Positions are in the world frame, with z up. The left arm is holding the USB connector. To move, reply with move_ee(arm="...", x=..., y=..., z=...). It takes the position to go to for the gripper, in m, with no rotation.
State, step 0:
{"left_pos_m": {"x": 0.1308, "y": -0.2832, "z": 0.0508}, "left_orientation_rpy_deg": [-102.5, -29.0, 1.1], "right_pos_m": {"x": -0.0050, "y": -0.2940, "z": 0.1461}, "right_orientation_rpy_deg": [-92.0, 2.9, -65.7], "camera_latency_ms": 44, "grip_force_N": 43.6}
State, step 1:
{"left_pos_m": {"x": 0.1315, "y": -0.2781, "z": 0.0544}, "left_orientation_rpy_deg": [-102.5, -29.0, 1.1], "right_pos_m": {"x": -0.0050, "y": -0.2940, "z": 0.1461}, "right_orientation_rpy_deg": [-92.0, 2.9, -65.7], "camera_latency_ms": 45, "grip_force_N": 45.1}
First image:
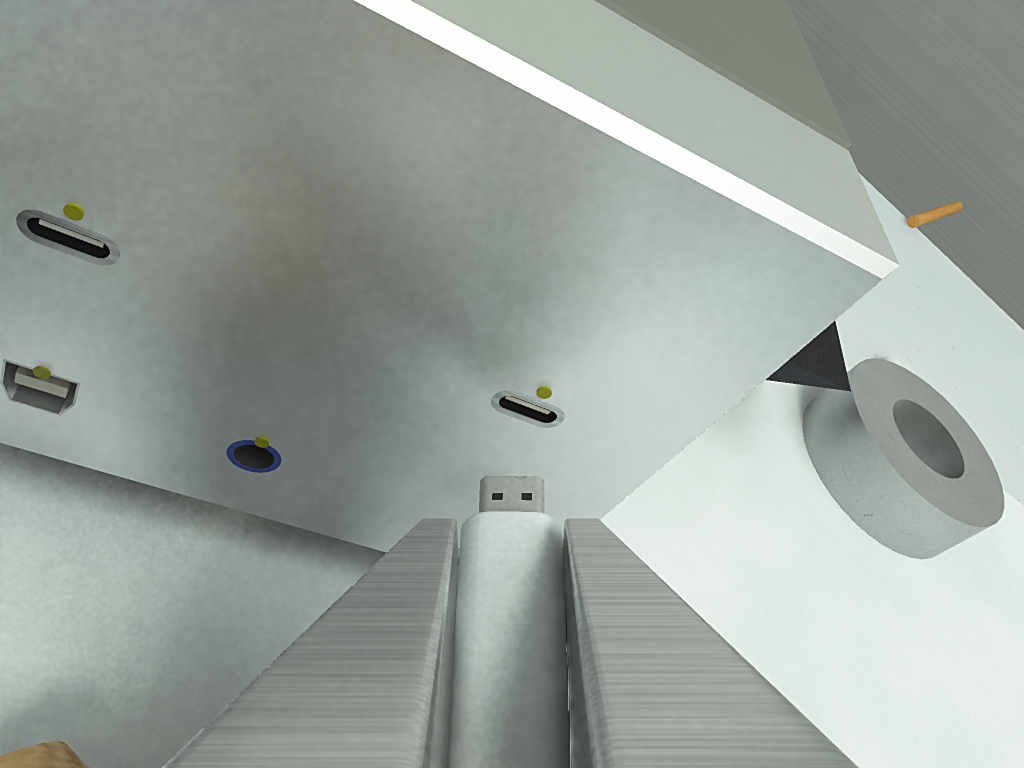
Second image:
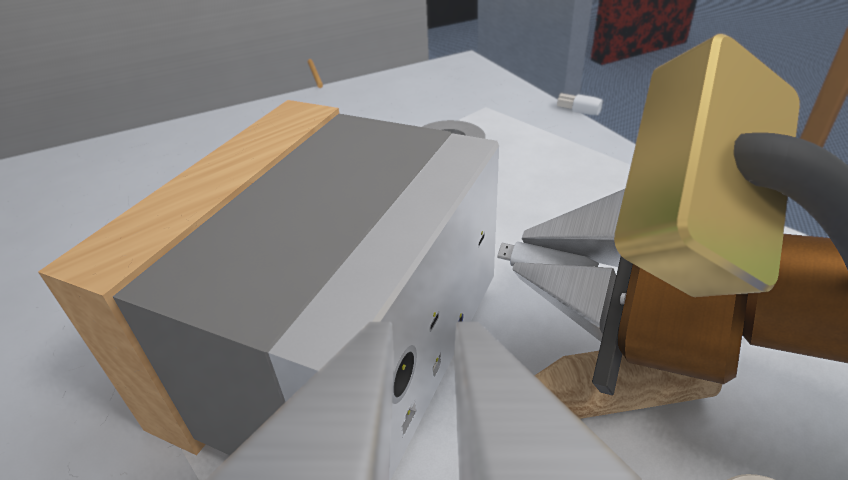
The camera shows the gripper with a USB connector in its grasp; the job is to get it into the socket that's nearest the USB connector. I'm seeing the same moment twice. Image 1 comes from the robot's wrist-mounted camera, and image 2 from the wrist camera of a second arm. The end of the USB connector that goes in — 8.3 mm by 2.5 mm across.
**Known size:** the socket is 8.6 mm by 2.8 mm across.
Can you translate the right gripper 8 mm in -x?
move_ee(arm="right", x=-0.0130, y=-0.2940, z=0.1461)
